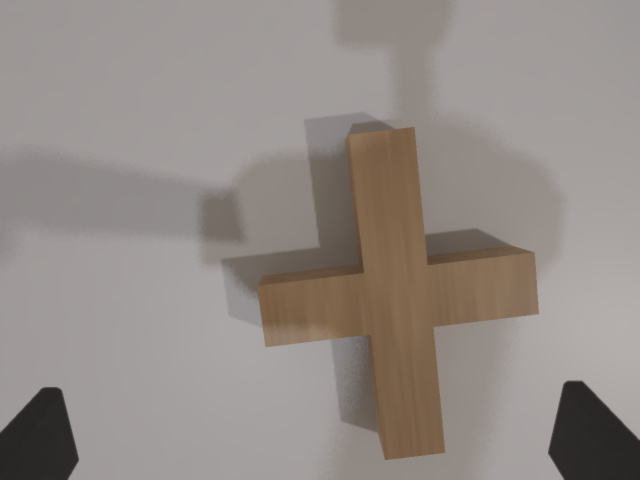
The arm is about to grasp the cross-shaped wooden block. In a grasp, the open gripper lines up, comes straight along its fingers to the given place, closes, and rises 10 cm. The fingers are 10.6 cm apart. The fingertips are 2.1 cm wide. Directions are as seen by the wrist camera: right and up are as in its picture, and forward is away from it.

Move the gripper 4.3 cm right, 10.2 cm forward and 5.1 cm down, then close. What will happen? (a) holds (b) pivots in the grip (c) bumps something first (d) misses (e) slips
a

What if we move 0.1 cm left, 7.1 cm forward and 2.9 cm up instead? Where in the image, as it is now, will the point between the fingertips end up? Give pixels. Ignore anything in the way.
[315, 271]

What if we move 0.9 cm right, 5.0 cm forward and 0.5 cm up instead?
[342, 349]

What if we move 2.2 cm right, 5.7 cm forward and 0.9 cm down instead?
[380, 384]
